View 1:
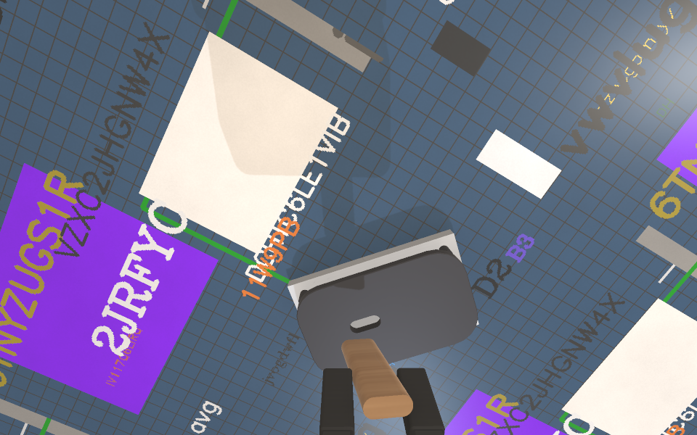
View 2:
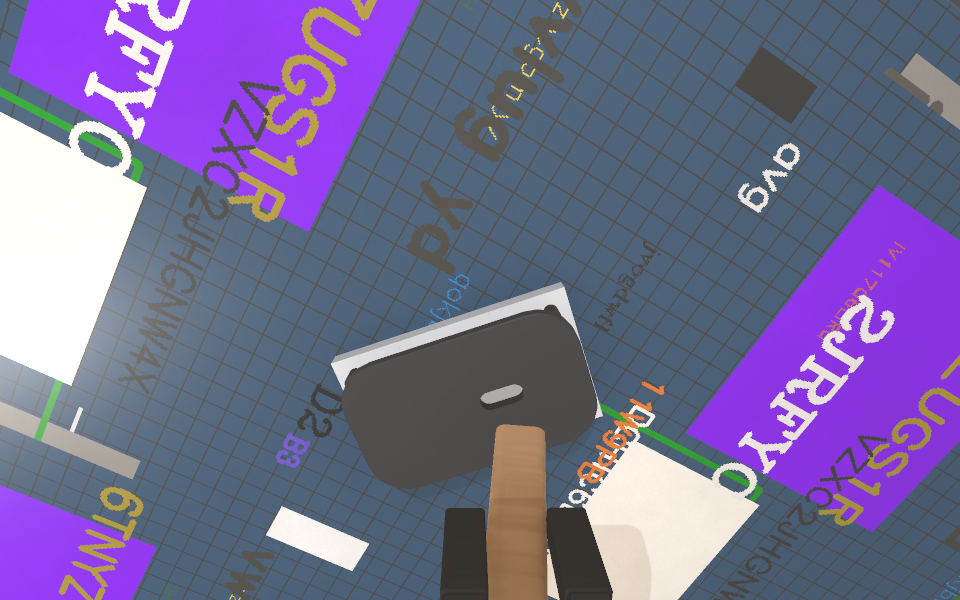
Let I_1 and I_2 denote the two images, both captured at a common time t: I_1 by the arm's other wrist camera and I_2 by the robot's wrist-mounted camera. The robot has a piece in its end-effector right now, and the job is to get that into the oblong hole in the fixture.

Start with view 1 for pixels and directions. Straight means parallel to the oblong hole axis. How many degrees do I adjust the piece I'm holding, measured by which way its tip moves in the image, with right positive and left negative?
9°
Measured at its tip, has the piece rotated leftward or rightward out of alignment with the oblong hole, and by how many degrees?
Leftward, 9°
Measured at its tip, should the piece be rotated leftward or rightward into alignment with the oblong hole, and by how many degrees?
Rightward, 9°
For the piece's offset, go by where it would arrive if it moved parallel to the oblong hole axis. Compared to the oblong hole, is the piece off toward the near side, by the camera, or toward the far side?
Toward the near side, 2 mm.
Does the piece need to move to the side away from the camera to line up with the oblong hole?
Yes
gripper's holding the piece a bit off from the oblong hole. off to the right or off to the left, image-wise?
to the left
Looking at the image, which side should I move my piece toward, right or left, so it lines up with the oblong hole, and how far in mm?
Right, 4 mm
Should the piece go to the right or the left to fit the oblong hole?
It should go to the right.
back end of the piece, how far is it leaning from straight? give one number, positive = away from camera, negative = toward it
-16°
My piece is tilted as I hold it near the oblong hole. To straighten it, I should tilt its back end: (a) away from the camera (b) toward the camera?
a
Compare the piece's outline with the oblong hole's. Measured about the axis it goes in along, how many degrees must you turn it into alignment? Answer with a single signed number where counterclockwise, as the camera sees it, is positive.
+19 degrees
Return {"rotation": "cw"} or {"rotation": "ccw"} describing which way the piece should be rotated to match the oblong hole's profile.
{"rotation": "ccw"}
